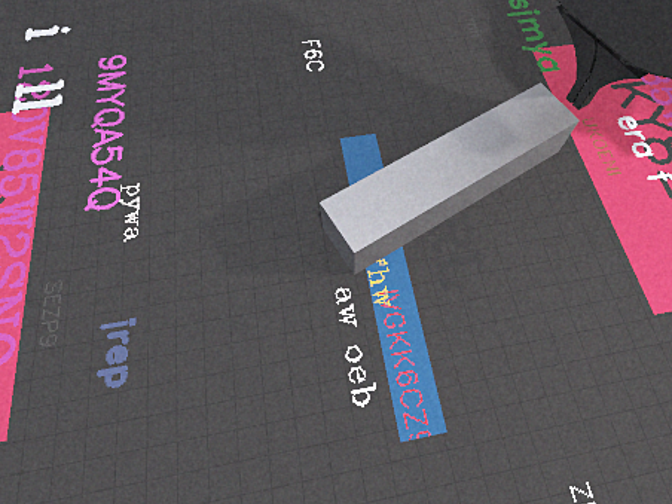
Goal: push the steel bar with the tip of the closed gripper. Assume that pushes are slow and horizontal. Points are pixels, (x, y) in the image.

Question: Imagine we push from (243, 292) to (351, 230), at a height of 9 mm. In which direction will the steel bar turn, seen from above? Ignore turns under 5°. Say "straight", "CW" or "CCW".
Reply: straight
